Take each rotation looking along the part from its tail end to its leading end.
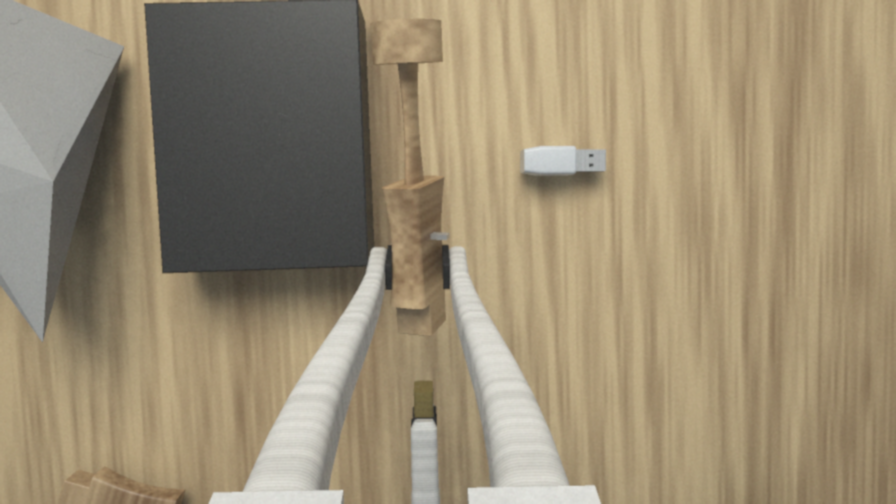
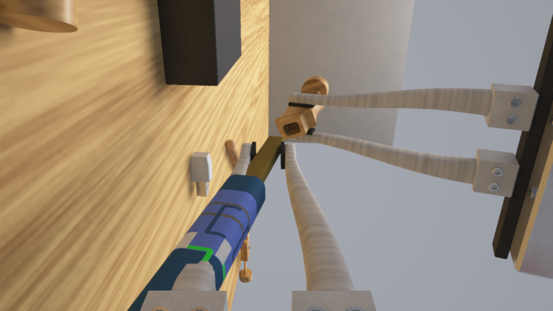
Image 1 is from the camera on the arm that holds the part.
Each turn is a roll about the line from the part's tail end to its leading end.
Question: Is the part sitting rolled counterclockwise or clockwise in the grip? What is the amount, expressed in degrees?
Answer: 21 degrees clockwise
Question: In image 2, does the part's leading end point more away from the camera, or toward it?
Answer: Toward
